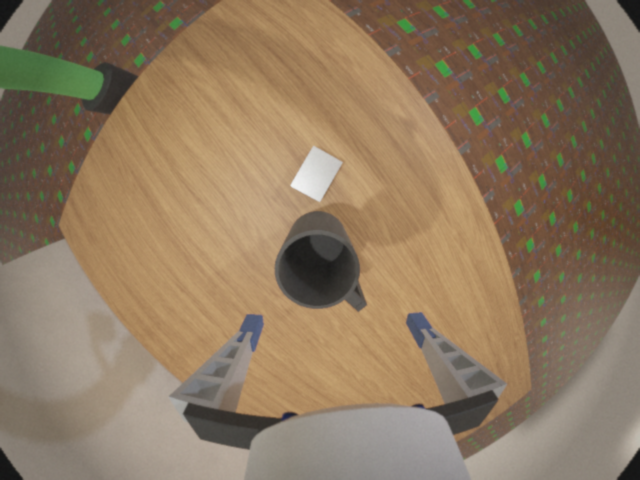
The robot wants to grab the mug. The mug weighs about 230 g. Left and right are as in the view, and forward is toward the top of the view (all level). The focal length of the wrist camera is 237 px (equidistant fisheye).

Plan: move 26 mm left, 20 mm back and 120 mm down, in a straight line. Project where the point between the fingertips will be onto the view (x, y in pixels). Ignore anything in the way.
[303, 270]

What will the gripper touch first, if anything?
The mug

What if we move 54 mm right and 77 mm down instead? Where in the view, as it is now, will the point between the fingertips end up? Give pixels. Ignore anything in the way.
[392, 267]

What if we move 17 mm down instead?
[334, 305]
